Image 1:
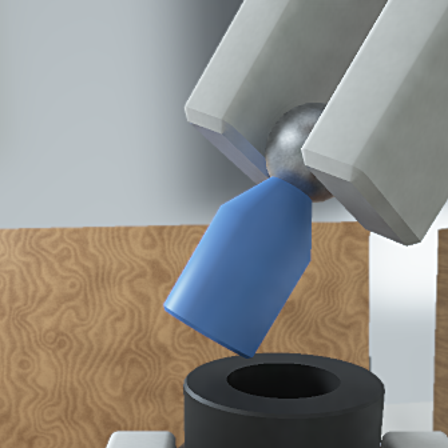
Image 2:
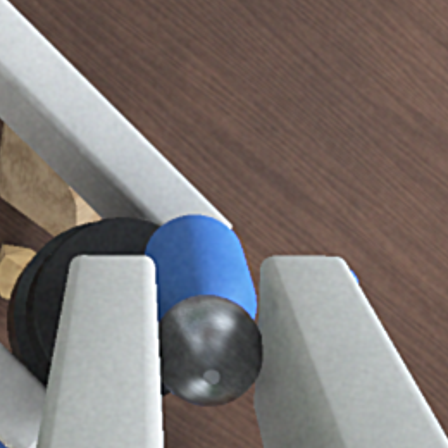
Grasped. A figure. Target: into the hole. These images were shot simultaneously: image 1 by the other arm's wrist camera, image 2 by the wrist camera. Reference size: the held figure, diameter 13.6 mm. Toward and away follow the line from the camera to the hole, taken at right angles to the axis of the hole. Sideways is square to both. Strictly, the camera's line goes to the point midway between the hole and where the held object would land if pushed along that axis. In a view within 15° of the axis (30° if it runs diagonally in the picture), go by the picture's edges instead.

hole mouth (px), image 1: x=283, y=379
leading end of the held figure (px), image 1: x=206, y=334
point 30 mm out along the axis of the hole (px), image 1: x=290, y=138
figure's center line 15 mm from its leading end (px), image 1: x=265, y=234
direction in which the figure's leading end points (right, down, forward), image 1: [-0.51, 0.85, 0.10]
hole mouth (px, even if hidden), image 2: x=127, y=308
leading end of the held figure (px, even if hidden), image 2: x=193, y=259
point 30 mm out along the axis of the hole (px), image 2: x=189, y=283
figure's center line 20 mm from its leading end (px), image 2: x=203, y=323
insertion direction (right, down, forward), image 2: [-0.20, 0.20, 0.96]
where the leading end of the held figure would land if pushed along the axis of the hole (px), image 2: x=181, y=265
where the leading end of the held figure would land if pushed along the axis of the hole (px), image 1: x=206, y=375

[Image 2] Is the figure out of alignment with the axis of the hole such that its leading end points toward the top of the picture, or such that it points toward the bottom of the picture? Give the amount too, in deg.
up, 22°

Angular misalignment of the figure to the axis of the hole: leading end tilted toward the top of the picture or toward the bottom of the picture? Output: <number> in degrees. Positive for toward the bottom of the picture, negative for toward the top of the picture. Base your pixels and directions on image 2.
-22

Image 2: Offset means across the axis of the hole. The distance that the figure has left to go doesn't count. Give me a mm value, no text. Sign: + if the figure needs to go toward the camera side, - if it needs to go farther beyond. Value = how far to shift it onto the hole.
10.0

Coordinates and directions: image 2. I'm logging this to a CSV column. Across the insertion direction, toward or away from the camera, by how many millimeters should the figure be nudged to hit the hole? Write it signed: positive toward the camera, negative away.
10.0

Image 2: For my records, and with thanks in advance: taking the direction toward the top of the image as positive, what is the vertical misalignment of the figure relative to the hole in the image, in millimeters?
+2.4 mm

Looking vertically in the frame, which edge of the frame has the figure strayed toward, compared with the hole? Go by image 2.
The top edge

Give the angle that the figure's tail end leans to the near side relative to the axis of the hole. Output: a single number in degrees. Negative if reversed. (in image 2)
25

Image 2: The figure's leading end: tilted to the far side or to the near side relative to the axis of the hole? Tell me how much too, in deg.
far side, 25°

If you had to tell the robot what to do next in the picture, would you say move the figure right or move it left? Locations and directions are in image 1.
I'd say move it right.

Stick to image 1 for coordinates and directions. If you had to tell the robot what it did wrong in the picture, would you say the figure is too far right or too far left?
I'd say it's too far left.
